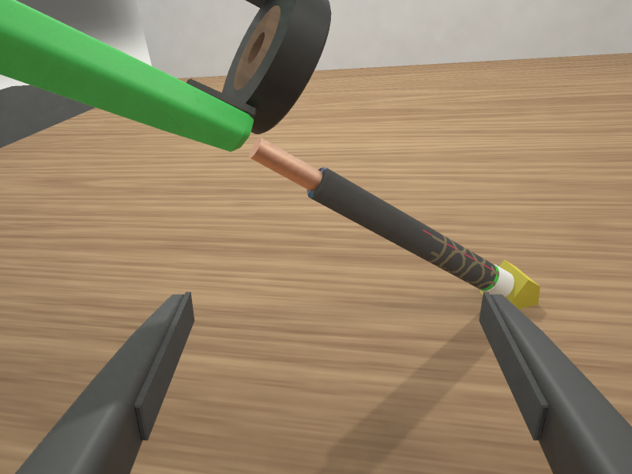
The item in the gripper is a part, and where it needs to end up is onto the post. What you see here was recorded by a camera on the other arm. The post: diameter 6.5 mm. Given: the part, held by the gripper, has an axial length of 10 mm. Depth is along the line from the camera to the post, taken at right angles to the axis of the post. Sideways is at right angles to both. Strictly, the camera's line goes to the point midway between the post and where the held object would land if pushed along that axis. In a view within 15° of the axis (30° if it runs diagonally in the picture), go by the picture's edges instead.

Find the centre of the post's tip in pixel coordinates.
[255, 147]

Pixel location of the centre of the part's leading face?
[288, 67]

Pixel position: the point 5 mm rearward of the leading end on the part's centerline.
[272, 58]

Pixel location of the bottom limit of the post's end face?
[249, 157]

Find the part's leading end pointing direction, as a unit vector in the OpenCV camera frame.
[0.81, 0.35, 0.48]

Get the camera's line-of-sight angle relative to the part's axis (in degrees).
73.0°

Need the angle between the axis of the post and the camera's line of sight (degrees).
75.2°

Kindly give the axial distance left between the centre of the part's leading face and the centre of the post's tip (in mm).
3.2 mm

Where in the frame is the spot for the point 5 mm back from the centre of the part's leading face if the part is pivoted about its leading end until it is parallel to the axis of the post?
[272, 57]

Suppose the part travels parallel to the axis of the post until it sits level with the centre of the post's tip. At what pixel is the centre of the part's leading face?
[298, 74]

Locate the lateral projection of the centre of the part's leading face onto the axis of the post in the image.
[245, 142]

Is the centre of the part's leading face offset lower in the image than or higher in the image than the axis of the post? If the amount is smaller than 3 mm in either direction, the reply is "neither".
higher

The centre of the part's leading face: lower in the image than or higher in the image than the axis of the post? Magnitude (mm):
higher, 23.0 mm

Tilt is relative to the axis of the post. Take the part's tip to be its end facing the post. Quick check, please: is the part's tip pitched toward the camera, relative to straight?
No

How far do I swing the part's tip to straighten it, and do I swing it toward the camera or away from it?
2.9°, toward the camera

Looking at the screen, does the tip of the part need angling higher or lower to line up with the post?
Lower

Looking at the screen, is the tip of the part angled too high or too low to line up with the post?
Too high
